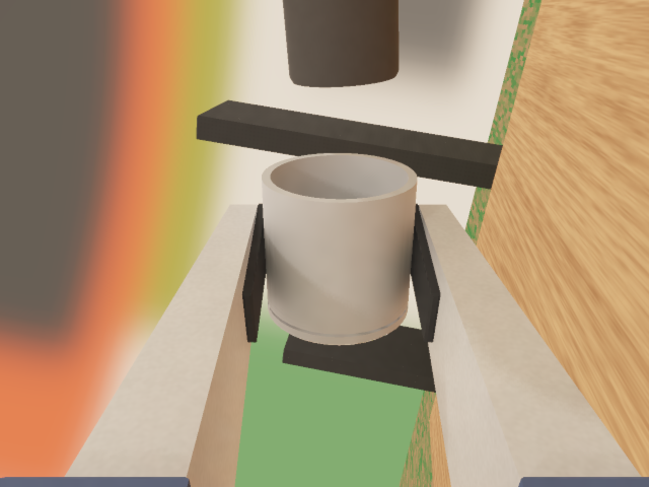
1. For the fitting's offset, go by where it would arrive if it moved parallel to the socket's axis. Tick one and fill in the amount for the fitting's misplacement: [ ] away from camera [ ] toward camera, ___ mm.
Away from camera, 28 mm
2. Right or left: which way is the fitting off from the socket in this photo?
It's off to the right.
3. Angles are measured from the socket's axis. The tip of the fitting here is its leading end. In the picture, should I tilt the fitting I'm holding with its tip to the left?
Yes
